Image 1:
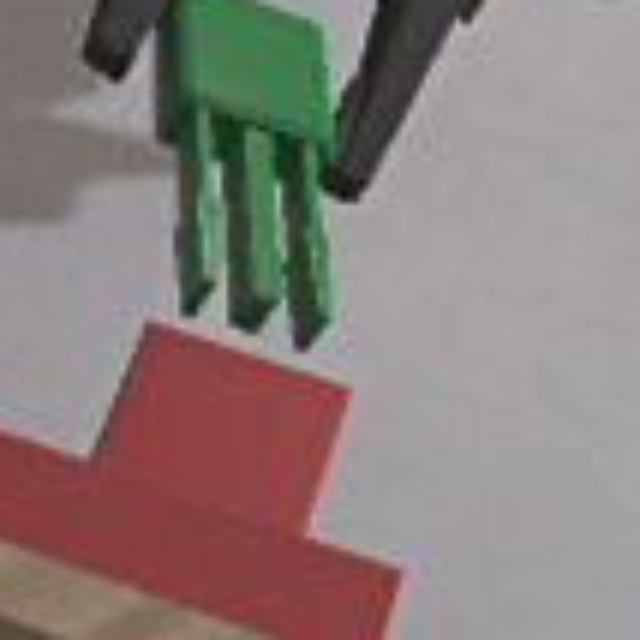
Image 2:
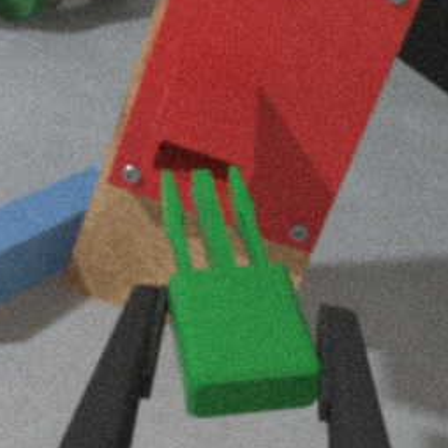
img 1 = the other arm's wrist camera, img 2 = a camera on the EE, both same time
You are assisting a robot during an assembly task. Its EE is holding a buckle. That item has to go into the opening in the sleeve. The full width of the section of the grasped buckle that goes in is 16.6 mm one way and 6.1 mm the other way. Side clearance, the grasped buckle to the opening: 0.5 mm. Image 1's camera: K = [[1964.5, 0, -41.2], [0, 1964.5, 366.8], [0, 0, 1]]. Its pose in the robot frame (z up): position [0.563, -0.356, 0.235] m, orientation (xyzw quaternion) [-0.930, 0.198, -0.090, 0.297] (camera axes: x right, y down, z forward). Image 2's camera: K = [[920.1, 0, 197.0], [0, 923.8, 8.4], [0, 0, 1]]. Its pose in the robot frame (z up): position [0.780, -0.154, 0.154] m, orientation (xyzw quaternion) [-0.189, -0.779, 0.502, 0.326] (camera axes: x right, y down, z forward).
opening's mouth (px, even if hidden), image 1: [239, 386]
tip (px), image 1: [256, 317]
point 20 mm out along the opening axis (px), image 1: [291, 249]
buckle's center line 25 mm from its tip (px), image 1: [246, 161]
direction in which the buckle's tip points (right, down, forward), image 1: [-0.06, 0.73, -0.68]
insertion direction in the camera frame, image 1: [-0.36, 0.74, -0.56]
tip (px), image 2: [199, 181]
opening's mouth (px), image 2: [196, 168]
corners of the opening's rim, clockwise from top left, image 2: [161, 138], [242, 167], [231, 197], [150, 168]
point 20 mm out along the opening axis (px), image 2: [186, 215]
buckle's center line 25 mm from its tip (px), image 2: [223, 272]
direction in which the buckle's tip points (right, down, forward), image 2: [-0.16, -0.46, 0.87]
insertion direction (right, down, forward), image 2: [0.09, -0.27, 0.96]
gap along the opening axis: 8.2 mm
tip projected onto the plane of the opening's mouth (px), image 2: [202, 163]
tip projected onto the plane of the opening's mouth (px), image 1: [234, 375]
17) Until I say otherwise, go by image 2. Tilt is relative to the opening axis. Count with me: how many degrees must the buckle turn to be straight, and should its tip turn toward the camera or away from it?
10 degrees, away from the camera.
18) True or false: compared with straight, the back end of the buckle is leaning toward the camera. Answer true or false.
false
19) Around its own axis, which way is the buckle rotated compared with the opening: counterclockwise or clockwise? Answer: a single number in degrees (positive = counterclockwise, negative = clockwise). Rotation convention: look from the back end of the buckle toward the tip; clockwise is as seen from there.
+16
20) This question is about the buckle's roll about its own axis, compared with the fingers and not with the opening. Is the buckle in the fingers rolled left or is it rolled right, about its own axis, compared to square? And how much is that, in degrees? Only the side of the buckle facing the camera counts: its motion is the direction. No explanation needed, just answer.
1 degree right
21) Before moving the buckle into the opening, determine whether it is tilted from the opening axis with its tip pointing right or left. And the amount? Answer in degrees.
16 degrees left
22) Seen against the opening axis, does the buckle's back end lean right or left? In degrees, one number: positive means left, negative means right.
-16
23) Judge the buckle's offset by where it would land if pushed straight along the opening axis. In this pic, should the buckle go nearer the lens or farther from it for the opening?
Farther
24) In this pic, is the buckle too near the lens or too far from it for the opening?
Too near
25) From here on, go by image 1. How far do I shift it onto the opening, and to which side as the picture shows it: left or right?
1.0 mm to the right
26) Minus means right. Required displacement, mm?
-1.0 mm
